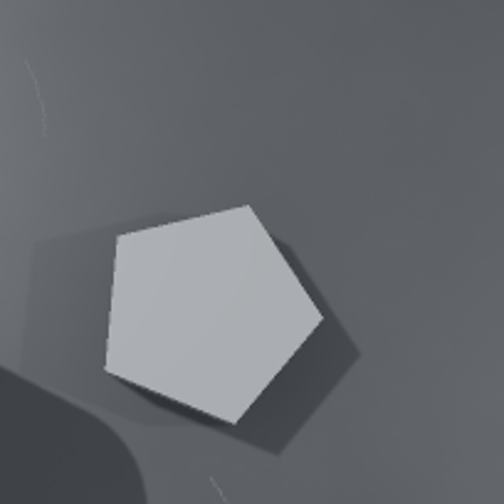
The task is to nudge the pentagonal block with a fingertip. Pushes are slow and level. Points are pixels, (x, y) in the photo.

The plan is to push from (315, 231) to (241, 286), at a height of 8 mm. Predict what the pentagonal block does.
It slides along with almost no turn.
